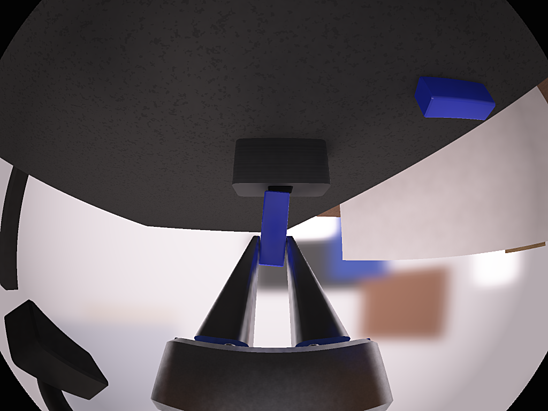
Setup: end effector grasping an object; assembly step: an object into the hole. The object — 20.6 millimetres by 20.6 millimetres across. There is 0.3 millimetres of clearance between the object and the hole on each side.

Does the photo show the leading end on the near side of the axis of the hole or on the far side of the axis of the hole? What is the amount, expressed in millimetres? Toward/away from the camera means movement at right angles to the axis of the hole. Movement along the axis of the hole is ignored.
Can't tell exactly from this view: somewhere between 8.0 mm to the near side and 4.0 mm to the far side. A closer look or another angle would help.
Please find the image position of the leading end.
(277, 193)
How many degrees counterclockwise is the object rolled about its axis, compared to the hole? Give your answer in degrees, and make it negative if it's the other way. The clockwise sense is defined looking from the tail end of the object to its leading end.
0.0
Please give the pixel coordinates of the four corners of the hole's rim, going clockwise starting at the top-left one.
(267, 185), (293, 185), (291, 193), (268, 193)
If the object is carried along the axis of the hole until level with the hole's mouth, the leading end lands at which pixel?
(277, 188)
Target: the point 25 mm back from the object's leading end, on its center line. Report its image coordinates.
(274, 222)
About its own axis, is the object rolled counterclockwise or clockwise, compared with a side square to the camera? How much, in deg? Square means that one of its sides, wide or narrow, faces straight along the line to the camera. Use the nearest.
0.2° counterclockwise
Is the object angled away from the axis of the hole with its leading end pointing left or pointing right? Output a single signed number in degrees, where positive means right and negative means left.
4.9
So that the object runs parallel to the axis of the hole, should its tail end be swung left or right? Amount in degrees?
4.9° right
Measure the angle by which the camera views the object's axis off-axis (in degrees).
79.8
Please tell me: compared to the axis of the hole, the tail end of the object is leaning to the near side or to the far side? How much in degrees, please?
7.4° to the far side
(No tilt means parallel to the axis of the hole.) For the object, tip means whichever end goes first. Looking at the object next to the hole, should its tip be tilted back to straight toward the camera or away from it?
Its tip should be tilted back away from the camera.
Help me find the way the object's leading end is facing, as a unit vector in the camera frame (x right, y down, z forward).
[0.08, -0.99, 0.11]
